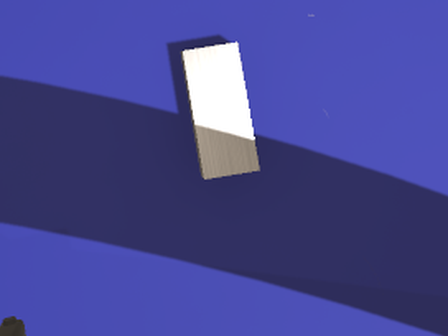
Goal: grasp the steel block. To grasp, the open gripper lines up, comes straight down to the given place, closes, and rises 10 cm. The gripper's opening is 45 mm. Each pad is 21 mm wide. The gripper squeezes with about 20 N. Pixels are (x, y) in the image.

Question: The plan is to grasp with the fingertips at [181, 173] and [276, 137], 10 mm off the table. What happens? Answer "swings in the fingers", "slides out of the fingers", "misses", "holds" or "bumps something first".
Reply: holds
